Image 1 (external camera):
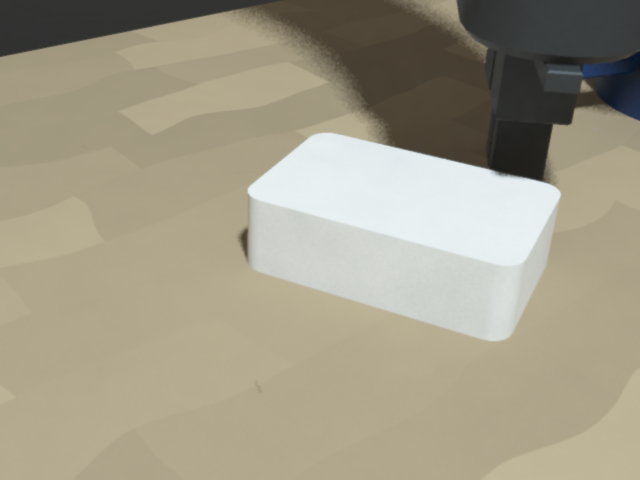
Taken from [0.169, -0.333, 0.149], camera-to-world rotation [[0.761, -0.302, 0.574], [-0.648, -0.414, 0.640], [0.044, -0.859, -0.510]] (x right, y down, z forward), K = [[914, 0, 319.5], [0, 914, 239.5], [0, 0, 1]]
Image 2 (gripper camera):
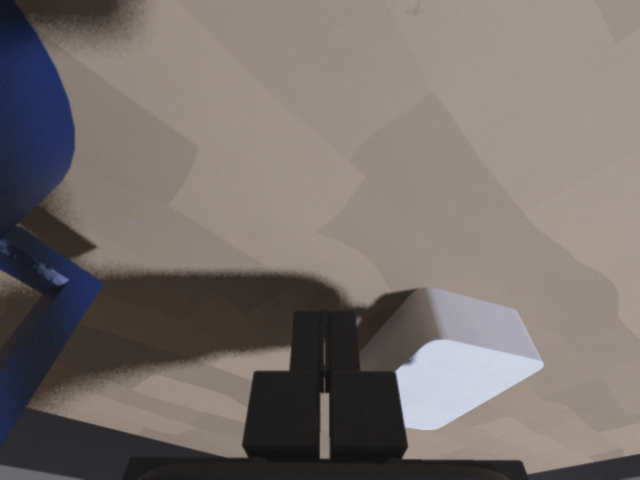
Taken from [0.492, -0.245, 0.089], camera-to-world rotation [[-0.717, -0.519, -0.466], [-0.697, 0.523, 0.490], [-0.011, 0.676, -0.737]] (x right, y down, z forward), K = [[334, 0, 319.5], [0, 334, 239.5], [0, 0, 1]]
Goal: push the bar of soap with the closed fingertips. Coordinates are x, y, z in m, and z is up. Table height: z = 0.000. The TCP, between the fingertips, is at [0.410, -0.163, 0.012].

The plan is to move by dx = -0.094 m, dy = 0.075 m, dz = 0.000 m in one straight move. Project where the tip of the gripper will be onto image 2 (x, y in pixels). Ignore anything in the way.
[346, 427]

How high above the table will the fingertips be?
0.012 m

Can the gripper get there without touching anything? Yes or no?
No
